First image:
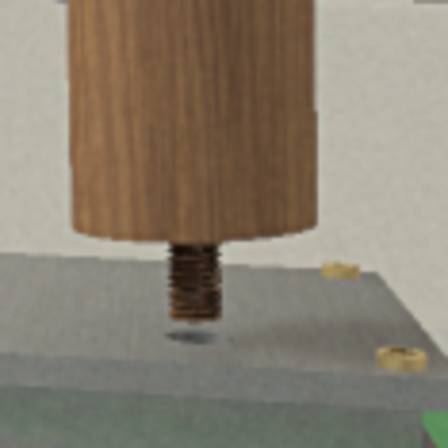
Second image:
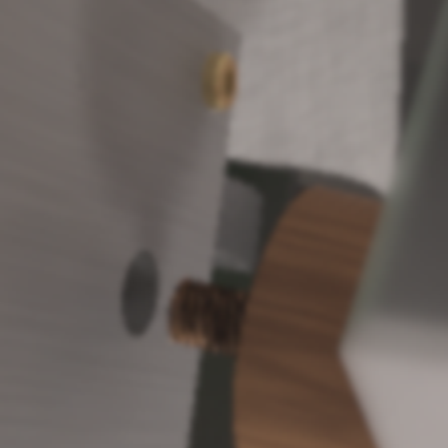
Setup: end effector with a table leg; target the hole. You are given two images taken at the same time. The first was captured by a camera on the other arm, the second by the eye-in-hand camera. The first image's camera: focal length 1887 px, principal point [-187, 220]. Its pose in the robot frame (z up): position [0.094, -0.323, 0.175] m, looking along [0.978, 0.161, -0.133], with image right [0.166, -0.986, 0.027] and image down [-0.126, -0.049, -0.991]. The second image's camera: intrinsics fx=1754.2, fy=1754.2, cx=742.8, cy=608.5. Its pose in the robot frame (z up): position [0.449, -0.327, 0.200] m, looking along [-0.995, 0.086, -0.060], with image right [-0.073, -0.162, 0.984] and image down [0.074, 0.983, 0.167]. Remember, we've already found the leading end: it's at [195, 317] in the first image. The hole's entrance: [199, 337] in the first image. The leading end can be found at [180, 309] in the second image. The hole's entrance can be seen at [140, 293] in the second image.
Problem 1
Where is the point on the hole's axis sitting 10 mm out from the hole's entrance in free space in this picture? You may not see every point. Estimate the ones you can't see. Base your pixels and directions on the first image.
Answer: [204, 247]
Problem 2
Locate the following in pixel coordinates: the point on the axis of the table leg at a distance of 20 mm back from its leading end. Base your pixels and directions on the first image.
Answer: [191, 133]
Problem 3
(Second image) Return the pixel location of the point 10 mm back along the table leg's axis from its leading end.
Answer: [291, 336]
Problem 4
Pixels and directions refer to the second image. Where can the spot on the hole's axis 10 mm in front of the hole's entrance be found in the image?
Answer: [253, 312]
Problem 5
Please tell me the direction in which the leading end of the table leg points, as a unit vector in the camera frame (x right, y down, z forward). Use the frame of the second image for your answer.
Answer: [-0.97, -0.24, 0.03]
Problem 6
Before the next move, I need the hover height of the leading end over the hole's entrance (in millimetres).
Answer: 2.6
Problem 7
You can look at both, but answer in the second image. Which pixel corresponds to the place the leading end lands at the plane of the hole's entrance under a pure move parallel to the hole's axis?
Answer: [151, 304]
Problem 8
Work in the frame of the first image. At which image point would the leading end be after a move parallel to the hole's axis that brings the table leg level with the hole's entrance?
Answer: [194, 341]
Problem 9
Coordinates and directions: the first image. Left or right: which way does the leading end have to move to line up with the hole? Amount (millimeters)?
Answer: 0.6 mm right
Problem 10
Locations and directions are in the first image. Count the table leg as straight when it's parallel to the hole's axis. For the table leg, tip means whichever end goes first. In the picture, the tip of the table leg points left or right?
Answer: right
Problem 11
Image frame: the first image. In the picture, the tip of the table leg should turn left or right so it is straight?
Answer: left
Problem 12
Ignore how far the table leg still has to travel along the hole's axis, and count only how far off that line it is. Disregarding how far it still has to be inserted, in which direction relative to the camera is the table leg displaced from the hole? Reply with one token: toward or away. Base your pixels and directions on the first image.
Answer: toward
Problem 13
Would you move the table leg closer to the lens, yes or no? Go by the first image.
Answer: No
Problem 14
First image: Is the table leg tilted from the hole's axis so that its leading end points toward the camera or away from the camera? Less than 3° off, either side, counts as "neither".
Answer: neither
